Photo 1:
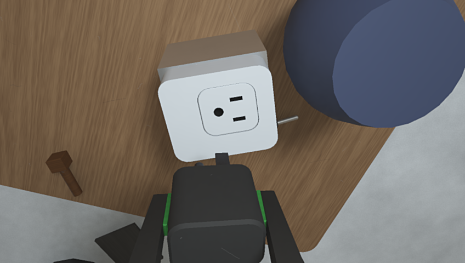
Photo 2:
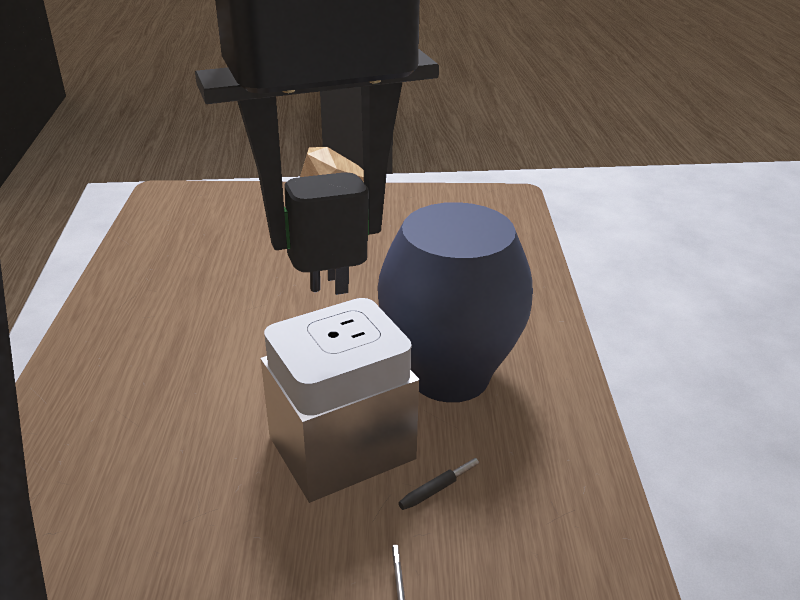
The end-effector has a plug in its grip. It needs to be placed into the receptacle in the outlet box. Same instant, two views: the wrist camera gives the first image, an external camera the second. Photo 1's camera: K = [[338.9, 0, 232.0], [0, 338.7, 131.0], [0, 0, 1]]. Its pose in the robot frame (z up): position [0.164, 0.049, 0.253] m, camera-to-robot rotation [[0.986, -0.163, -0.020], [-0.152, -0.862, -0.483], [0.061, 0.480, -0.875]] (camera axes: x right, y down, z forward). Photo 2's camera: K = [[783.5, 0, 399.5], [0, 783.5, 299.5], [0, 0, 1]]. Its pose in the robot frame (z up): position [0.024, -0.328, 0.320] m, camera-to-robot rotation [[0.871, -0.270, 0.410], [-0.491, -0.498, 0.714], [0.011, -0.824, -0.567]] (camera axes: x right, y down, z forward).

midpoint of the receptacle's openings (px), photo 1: (228, 110)
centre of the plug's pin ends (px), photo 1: (211, 165)
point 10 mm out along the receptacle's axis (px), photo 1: (229, 118)
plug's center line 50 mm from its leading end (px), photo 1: (217, 242)
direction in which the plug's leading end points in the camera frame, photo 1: [-0.10, -0.47, 0.88]
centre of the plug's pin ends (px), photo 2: (327, 288)
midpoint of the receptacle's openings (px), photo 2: (343, 331)
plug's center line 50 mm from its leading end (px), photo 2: (326, 191)
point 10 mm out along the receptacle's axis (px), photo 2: (343, 315)
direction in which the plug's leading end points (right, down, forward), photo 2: [-0.04, 0.84, 0.55]
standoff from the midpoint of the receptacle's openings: 36.6 mm
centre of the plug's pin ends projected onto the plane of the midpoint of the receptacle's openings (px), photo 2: (330, 349)
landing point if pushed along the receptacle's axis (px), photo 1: (210, 129)

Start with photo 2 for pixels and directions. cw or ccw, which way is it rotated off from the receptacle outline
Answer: cw

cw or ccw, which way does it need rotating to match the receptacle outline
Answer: ccw

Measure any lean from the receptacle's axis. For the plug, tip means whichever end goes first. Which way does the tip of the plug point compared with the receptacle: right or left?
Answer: Left

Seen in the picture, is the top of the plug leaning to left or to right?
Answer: right

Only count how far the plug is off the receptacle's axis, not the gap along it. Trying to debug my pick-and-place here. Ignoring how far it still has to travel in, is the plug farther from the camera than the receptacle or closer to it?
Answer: Closer

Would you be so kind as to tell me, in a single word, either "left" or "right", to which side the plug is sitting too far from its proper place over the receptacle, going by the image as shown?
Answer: left

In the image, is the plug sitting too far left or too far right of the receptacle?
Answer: Left

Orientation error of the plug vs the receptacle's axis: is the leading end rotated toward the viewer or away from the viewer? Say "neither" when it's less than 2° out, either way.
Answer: neither
